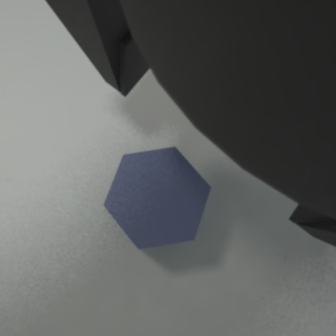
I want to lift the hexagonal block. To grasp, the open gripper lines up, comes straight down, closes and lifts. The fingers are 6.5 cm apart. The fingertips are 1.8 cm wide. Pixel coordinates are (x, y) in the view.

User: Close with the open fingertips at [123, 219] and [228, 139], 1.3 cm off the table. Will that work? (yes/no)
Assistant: no
